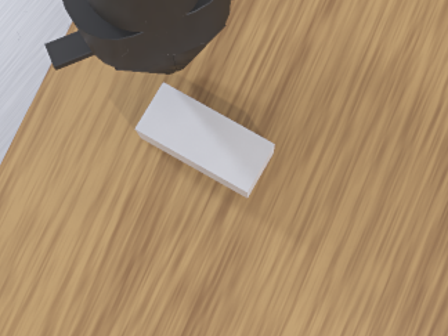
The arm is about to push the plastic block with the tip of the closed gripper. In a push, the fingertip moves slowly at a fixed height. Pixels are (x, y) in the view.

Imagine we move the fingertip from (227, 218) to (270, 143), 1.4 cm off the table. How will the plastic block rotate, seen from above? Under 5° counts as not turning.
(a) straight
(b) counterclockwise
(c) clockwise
b
